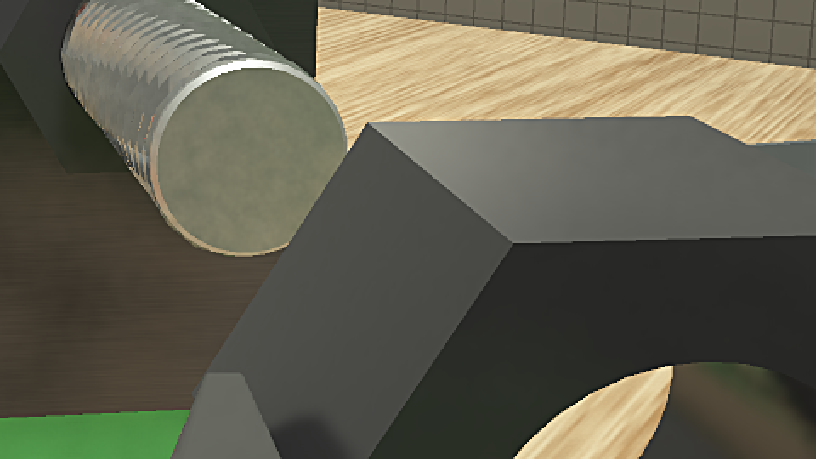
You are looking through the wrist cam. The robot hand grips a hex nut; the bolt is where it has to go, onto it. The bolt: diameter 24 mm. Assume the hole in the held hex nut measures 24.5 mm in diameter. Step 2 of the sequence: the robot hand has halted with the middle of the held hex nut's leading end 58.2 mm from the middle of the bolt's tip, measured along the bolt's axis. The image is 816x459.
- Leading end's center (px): [503, 380]
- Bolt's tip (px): [251, 160]
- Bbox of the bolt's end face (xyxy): [157, 67, 344, 252]
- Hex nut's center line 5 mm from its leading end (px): [539, 418]
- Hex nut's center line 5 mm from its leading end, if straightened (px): [541, 415]
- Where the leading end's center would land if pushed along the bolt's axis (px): [250, 147]
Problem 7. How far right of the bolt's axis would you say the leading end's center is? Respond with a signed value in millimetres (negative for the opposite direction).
0
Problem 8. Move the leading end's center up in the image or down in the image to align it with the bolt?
Down
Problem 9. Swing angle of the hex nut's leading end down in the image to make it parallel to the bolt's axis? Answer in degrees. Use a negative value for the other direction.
+3
